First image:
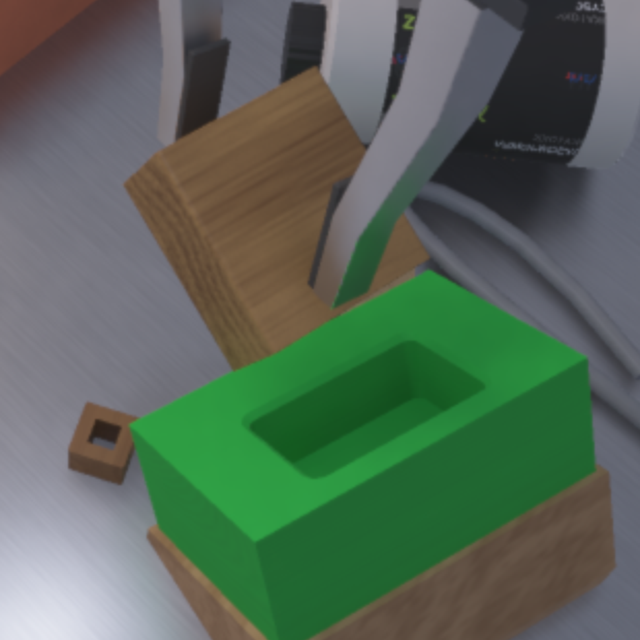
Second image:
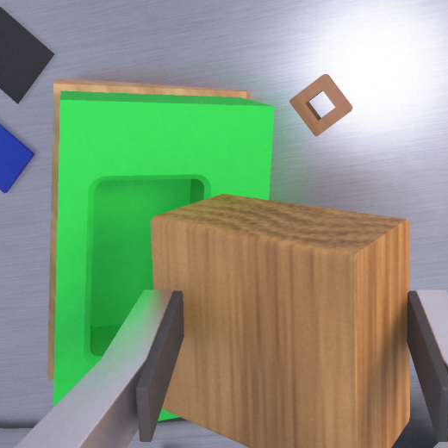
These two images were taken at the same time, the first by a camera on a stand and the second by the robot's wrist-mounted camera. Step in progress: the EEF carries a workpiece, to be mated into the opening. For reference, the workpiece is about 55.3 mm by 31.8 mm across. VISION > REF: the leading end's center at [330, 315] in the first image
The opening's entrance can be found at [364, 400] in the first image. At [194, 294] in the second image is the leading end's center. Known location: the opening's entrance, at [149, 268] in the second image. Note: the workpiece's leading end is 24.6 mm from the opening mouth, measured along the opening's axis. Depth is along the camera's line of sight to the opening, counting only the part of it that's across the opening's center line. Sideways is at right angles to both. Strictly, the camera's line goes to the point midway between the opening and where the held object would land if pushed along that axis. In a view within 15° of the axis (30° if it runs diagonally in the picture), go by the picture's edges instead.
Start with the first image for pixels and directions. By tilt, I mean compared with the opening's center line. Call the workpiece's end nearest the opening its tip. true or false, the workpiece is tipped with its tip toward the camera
true
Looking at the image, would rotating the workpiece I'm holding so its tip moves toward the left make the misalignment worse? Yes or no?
No
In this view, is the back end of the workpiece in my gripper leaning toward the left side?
Yes
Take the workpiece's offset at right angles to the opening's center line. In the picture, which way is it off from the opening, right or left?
left
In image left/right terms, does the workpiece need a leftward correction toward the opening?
No
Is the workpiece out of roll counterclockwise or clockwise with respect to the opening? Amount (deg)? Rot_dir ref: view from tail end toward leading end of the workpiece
4.1° counterclockwise
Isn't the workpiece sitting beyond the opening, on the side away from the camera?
Yes
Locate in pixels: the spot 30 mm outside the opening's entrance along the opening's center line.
[349, 312]
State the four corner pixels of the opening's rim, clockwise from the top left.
[243, 419], [410, 332], [489, 381], [314, 477]
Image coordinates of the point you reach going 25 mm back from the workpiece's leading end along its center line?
[284, 238]
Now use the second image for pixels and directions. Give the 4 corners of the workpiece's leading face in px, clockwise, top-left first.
[149, 217], [225, 192], [231, 358], [159, 410]
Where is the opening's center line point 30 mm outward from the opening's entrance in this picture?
[164, 306]
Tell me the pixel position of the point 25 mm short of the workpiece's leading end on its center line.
[262, 313]
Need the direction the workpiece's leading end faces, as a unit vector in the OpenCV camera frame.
[-0.84, -0.03, 0.54]
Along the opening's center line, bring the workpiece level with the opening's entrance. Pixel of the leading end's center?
[178, 265]
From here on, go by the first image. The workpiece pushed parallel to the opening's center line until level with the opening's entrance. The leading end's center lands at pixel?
[343, 386]
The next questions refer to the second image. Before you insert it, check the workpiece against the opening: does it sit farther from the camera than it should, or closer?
Farther
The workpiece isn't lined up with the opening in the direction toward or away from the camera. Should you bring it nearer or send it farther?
Nearer
